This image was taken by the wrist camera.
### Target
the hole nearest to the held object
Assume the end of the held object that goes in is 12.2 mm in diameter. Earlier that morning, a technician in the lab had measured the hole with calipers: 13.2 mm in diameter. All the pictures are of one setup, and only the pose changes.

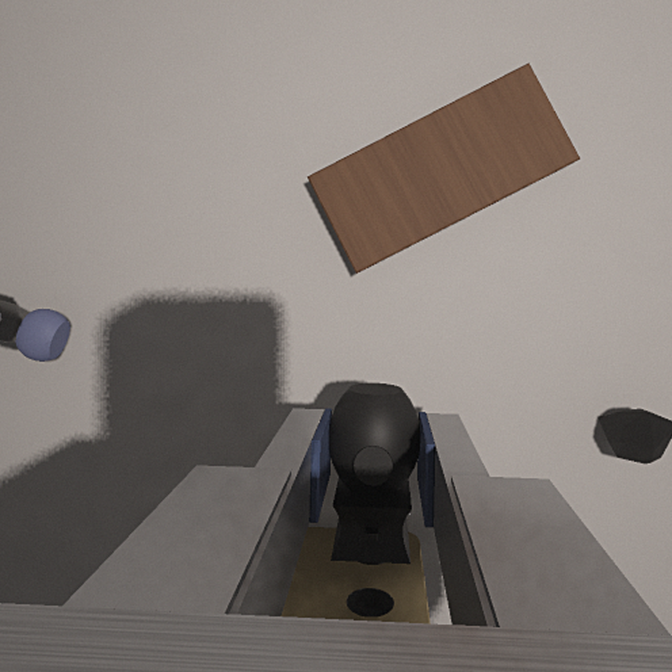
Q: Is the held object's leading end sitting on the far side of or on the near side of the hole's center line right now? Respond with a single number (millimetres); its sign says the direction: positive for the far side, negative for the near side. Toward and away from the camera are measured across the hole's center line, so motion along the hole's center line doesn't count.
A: 0.0
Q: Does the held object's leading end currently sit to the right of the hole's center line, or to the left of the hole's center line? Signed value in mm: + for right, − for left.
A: 0.0
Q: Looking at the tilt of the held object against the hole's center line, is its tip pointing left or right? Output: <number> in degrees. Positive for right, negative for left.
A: 0

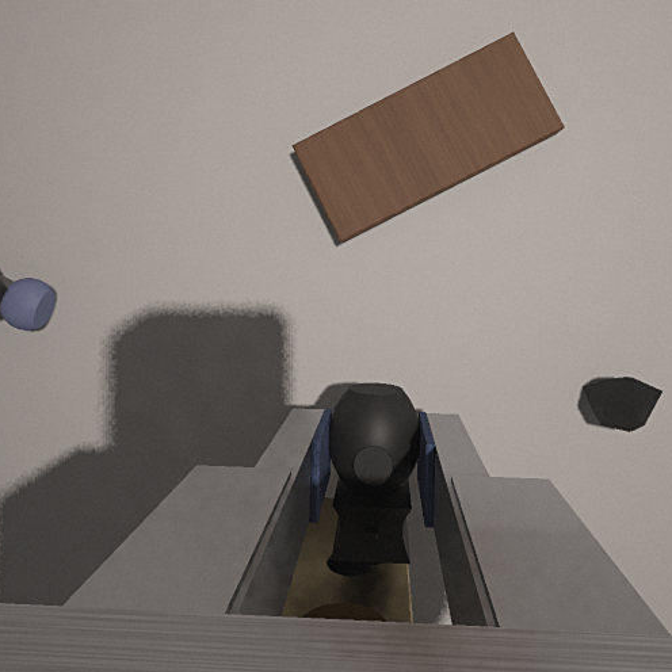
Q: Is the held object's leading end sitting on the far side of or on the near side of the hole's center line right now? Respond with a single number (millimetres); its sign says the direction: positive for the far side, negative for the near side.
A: 0.3
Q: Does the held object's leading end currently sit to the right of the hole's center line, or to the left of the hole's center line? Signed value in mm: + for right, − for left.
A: 5.7
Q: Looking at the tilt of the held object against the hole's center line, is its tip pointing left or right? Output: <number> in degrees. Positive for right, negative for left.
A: 0

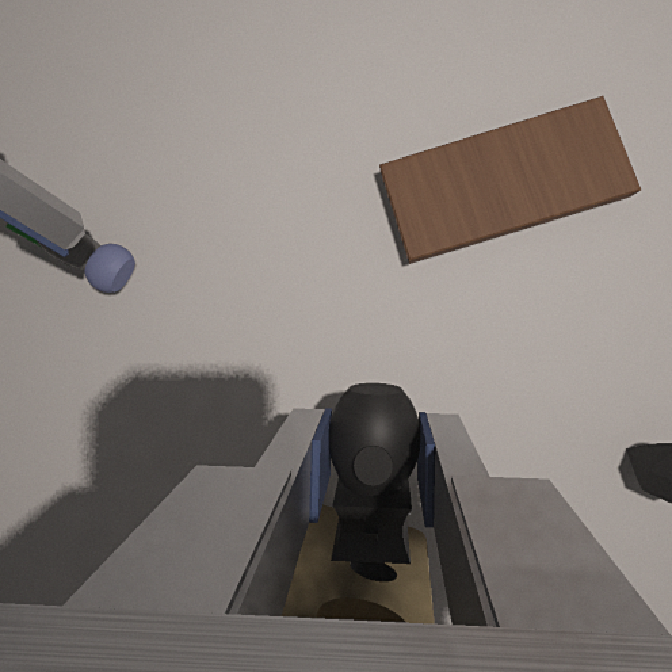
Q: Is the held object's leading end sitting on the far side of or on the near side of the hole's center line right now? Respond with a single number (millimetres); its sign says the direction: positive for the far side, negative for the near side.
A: 1.5
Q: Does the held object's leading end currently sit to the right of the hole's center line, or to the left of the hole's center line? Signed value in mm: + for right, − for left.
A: -1.4
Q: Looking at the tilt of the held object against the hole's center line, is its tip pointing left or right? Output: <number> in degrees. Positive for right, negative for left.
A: 10
